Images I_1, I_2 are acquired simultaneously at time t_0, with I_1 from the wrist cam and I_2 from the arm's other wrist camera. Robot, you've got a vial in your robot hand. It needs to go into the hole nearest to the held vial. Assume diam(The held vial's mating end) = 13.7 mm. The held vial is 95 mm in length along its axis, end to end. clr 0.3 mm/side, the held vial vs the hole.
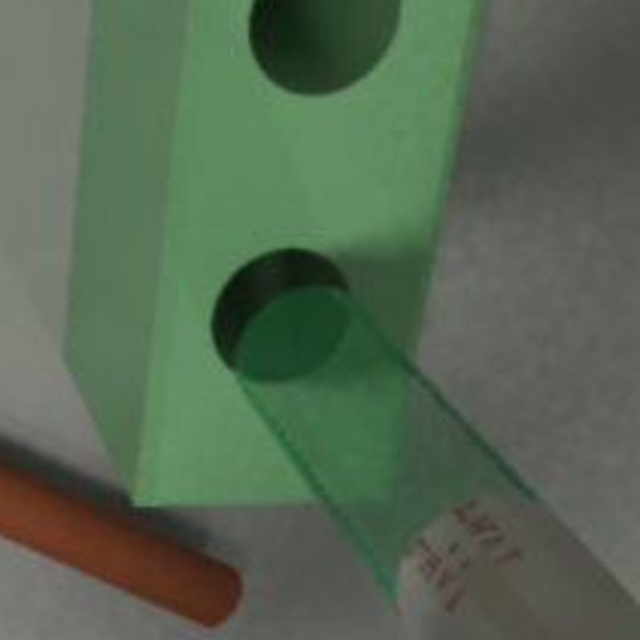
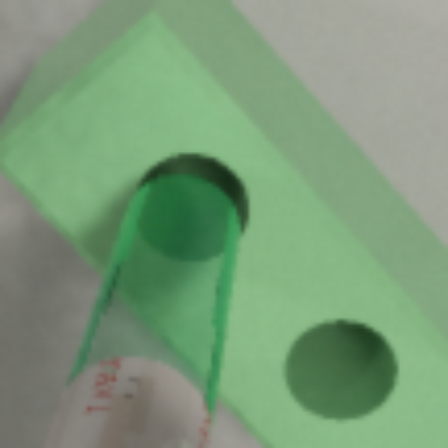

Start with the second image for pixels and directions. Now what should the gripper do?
Shift the vial 0.7 mm right. Then push it straight in.
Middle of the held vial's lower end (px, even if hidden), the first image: (300,349)
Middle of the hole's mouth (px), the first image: (281,317)
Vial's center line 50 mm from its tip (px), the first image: (499,594)
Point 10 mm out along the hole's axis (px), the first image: (309,352)
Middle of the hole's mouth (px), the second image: (191,208)
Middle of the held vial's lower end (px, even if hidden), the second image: (182,225)
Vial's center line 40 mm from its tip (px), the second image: (143,389)
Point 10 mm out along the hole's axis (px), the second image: (186,239)
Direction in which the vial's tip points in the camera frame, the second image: [0.12, -0.37, 0.92]
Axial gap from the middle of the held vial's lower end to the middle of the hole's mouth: 7.0 mm
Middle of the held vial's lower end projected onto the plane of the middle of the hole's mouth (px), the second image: (186,204)
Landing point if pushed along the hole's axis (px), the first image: (281,324)
